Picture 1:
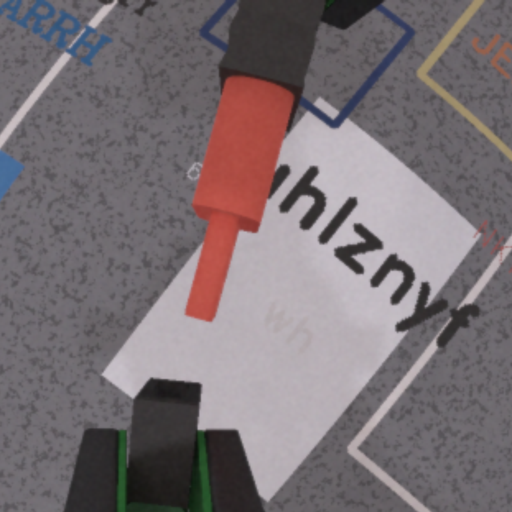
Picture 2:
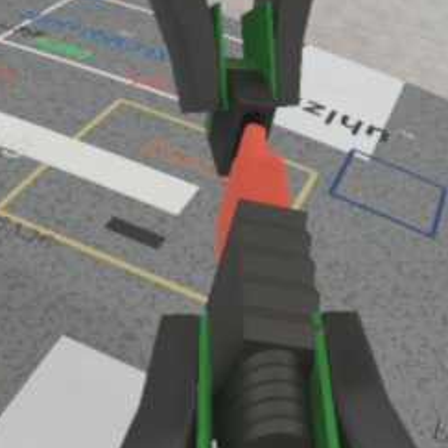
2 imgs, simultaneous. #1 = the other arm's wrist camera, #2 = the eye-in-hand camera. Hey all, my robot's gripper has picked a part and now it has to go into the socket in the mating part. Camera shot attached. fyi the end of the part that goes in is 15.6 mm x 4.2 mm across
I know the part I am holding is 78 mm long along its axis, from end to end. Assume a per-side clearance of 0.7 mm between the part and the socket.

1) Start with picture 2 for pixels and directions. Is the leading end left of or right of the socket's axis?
left

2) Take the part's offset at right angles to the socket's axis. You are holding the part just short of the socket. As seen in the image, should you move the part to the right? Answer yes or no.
Yes

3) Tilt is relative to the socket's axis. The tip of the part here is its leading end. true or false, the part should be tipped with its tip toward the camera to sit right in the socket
true

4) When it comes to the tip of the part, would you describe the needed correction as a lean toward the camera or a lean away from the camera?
Toward

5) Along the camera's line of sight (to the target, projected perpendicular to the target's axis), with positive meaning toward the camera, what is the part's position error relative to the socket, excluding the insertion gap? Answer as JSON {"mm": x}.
{"mm": 6}

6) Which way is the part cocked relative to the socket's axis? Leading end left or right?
right

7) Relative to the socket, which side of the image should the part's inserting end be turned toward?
Left

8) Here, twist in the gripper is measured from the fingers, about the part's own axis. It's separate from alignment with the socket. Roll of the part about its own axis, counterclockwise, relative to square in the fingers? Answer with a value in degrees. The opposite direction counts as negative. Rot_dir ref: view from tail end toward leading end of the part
-14
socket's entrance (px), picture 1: (171, 388)
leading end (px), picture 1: (200, 316)
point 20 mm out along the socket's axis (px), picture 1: (182, 267)
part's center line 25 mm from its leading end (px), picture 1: (242, 163)
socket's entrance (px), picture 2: (247, 142)
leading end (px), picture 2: (247, 153)
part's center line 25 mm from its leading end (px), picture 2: (251, 226)
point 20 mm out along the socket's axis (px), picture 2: (265, 194)
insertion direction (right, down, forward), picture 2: [-0.19, -0.74, 0.64]
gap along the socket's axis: 0.013 m
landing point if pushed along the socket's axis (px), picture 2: (236, 123)
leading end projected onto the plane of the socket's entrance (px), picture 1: (192, 396)

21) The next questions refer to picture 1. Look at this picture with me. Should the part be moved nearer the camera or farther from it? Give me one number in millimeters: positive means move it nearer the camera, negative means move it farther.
-5 mm

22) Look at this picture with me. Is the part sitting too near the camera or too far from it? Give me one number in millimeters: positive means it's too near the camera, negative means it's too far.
+5 mm
